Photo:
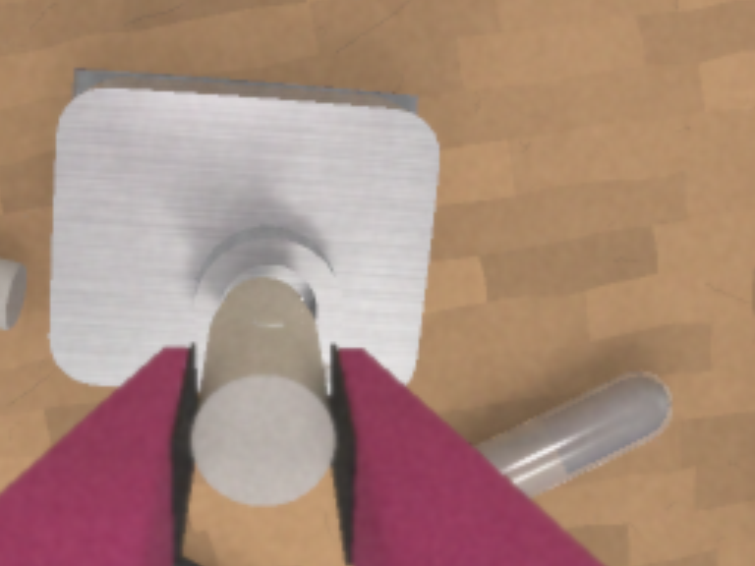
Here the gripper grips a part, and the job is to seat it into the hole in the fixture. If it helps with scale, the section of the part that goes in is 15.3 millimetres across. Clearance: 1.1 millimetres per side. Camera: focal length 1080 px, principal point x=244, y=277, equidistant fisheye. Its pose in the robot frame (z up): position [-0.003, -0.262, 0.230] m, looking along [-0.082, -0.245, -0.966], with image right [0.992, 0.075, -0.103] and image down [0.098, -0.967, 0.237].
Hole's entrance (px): x=268, y=311
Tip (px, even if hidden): x=263, y=319
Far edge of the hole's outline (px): x=275, y=357
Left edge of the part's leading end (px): x=221, y=325
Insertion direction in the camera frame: [-0.02, -0.25, 0.97]
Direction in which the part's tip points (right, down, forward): [0.02, -0.25, 0.97]
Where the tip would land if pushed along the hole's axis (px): x=261, y=302
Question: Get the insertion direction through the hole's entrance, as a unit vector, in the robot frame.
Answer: [-0.12, 0.00, -0.99]
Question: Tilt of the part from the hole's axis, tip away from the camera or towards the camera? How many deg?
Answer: 0.4° away
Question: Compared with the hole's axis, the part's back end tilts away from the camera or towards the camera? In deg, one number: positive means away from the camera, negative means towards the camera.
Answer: -0.4
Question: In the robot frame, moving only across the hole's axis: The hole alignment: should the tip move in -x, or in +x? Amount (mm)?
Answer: 1 mm +x
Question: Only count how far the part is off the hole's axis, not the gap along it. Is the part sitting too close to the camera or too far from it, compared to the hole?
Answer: Too close
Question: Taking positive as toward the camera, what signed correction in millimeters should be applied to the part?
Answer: -2 mm
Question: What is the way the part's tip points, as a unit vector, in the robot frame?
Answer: [-0.09, 0.00, -1.00]
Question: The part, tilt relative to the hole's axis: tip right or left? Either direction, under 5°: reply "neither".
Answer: neither
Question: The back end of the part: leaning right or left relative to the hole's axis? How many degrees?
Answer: 2.0° left
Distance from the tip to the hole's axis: 2 mm
